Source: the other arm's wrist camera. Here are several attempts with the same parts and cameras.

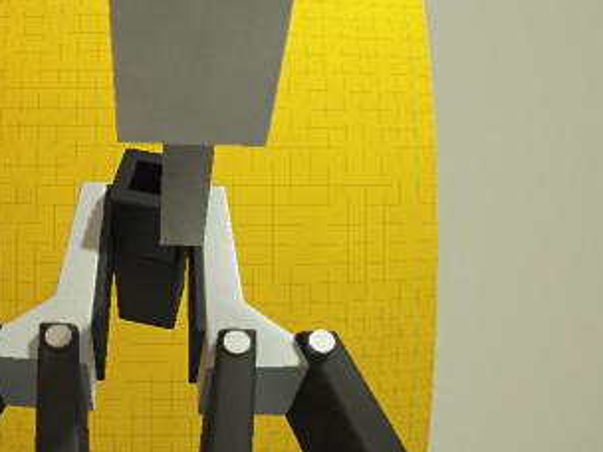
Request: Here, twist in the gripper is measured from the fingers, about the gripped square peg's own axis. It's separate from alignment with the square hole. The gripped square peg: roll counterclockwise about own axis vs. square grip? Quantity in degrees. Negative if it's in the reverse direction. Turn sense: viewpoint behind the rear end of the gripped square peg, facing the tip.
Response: 0
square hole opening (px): (152, 177)
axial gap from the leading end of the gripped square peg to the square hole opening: 2.1 mm

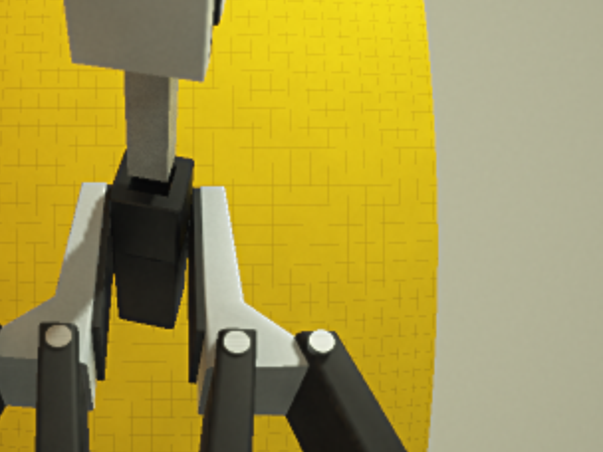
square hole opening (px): (152, 177)
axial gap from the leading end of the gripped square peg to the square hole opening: 4.1 mm

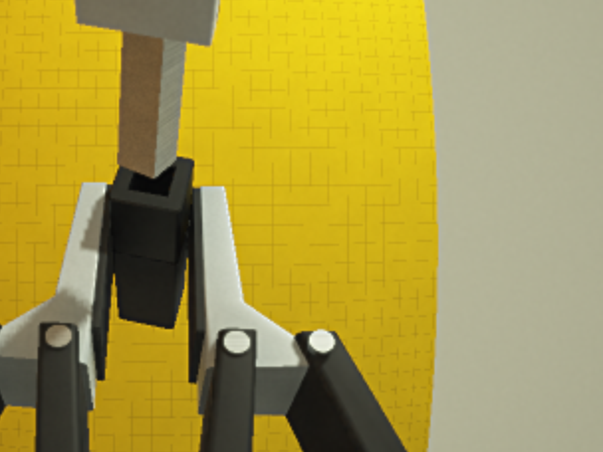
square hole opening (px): (152, 177)
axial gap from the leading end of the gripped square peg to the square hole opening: 11.0 mm

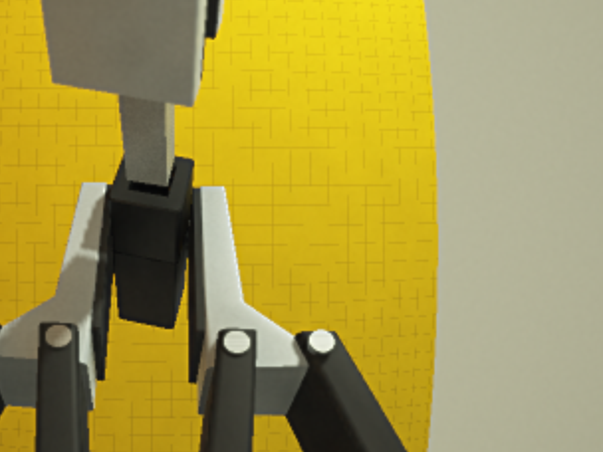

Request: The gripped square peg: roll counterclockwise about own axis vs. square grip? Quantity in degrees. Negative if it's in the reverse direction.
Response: 3
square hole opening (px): (152, 177)
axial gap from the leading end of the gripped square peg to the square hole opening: 5.7 mm
